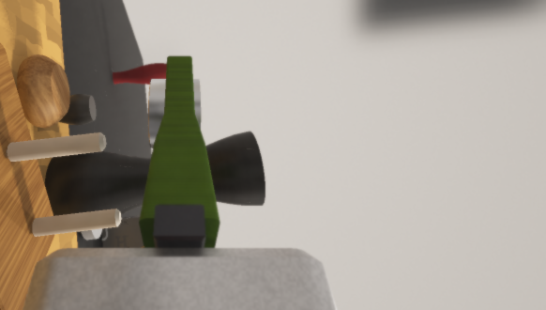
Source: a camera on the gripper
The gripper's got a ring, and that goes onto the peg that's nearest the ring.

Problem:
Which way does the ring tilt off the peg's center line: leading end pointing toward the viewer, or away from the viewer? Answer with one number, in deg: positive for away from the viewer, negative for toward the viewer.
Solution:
0
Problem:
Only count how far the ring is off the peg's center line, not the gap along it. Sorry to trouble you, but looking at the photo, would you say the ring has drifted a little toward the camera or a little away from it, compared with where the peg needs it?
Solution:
away
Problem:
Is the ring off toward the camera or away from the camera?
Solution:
away from the camera
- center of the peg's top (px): (104, 141)
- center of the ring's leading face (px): (151, 113)
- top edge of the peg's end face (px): (104, 135)
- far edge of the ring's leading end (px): (154, 114)
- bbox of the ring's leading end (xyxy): [148, 79, 154, 148]
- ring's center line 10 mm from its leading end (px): (176, 113)
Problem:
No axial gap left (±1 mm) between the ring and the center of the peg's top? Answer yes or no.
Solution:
no
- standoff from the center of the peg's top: 18.3 mm
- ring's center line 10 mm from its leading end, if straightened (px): (176, 110)
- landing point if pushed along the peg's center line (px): (105, 118)
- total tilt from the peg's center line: 7 deg
